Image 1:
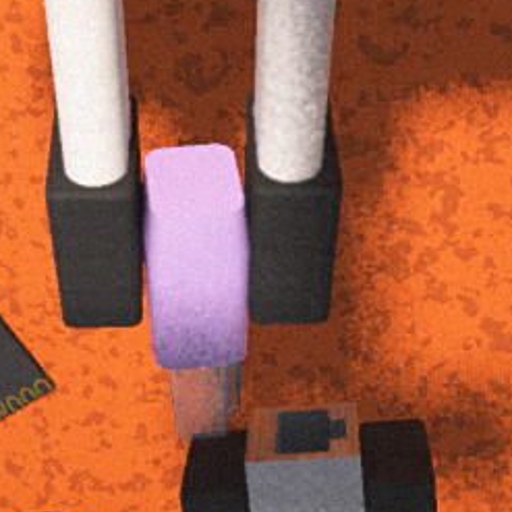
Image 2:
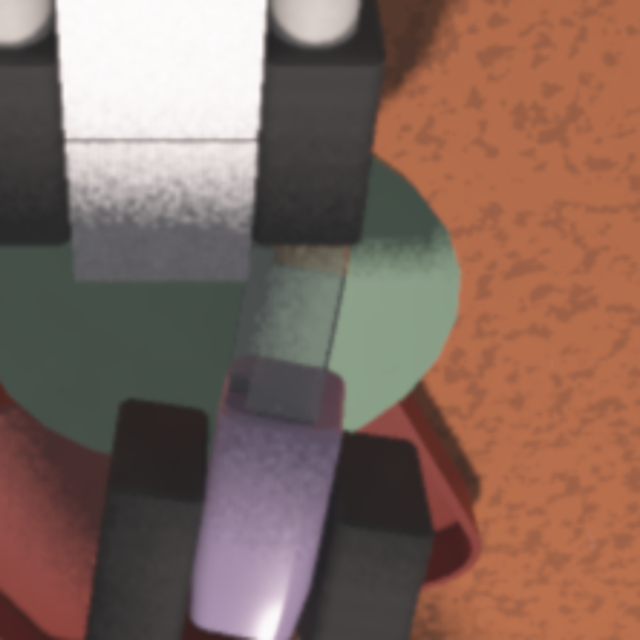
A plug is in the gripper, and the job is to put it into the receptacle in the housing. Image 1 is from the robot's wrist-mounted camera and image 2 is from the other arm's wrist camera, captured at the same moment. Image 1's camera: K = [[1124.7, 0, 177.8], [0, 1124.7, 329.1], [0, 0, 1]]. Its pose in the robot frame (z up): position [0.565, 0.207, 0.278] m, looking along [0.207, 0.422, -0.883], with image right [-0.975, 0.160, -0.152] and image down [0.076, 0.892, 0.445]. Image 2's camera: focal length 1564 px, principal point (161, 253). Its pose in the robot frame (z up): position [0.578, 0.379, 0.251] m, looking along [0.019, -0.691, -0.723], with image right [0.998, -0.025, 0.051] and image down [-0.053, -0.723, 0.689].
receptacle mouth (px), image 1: (302, 431)
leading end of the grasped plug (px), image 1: (197, 405)
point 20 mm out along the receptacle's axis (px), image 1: (289, 292)
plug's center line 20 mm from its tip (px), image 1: (195, 301)
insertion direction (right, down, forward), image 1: [0.13, 0.92, 0.38]
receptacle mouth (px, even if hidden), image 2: (161, 216)
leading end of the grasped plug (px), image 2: (313, 245)
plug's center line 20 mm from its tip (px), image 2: (276, 436)
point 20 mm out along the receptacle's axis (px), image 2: (161, 360)
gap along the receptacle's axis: 4.5 mm
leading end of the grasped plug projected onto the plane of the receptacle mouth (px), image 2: (316, 210)
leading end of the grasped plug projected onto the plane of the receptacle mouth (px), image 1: (201, 434)
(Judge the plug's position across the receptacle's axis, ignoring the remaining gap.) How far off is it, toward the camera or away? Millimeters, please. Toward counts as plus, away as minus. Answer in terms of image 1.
-2.2 mm
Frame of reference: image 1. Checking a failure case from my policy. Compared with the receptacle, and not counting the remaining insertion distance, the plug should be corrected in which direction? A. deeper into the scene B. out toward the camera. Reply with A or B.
B
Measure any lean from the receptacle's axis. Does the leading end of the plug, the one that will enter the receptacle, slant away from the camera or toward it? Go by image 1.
away
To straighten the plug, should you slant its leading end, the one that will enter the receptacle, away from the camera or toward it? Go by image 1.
toward
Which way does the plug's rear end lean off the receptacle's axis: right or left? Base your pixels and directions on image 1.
right
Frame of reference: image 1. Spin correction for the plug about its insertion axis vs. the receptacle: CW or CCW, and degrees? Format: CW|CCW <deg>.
CW 10
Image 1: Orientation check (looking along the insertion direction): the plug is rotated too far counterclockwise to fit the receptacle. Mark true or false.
True
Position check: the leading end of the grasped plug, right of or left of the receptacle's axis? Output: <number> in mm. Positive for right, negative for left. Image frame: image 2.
13.7
